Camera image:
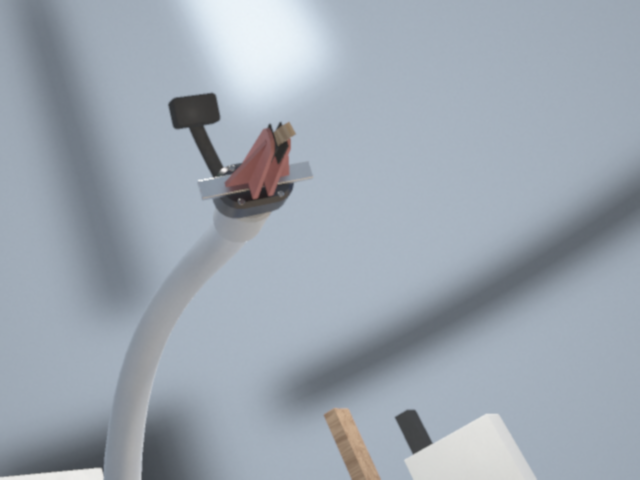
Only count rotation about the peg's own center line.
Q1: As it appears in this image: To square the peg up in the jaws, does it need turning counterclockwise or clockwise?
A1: clockwise
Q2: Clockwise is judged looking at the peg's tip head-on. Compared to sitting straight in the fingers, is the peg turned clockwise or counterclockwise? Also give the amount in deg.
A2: 18° counterclockwise
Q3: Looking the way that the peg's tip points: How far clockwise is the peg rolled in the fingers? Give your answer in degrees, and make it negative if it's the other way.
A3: 18
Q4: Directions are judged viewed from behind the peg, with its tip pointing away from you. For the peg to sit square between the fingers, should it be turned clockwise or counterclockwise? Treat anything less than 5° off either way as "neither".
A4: counterclockwise
